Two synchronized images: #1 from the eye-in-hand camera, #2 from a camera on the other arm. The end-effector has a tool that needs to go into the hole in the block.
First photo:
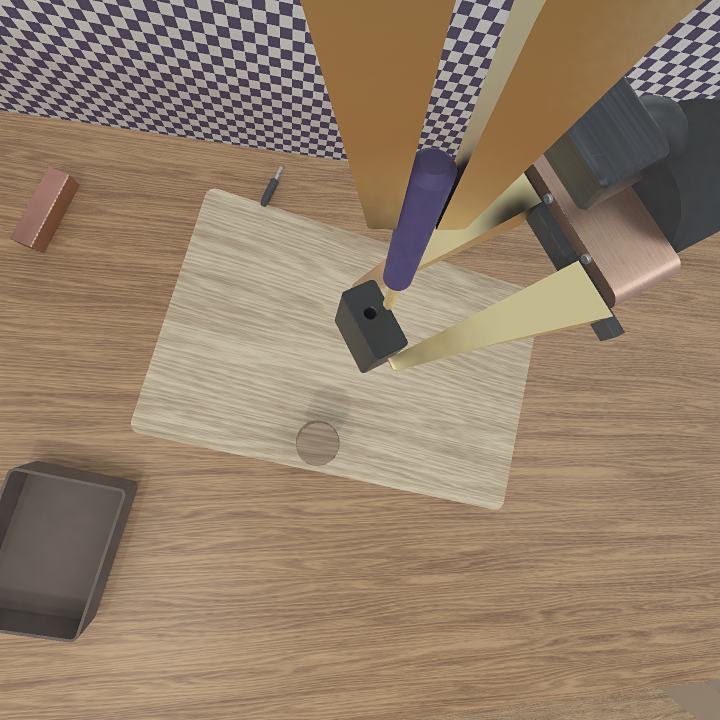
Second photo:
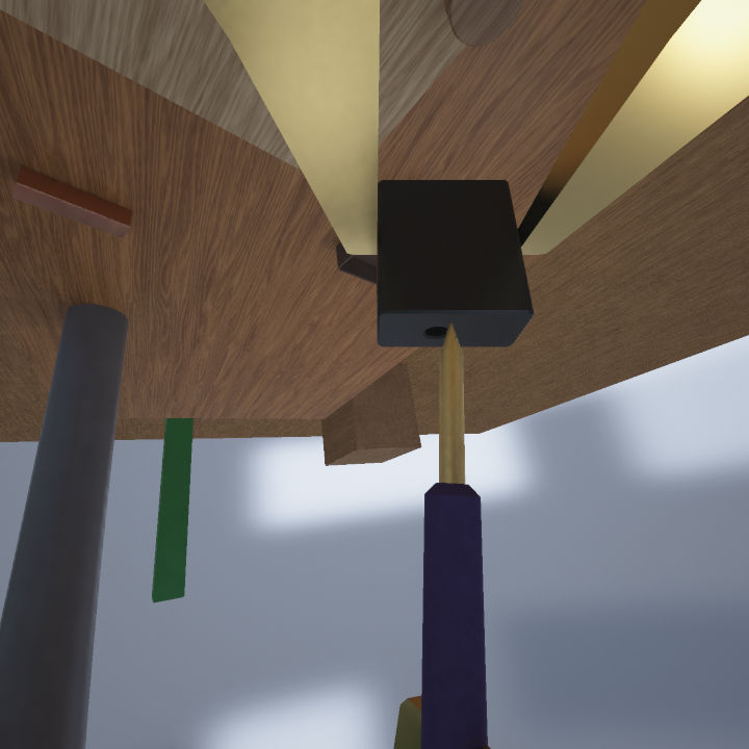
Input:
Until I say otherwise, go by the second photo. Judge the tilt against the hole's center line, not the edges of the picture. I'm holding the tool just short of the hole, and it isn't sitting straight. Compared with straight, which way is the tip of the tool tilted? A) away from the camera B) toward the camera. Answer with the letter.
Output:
B
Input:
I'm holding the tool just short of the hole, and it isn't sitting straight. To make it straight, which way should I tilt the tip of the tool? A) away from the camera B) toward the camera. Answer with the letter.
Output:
A
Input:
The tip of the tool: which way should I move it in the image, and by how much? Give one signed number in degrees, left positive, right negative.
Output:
4.3°
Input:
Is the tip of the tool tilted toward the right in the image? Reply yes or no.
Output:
yes
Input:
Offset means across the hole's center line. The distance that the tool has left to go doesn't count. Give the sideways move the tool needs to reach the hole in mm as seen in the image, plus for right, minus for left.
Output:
-3.2 mm
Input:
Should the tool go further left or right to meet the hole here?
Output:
left
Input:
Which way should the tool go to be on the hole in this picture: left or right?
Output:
left
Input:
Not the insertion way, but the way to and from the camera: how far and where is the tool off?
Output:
6.2 mm too close to the camera
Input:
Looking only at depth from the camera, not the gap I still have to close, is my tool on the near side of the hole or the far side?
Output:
It's on the near side.
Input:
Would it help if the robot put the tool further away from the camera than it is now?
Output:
Yes
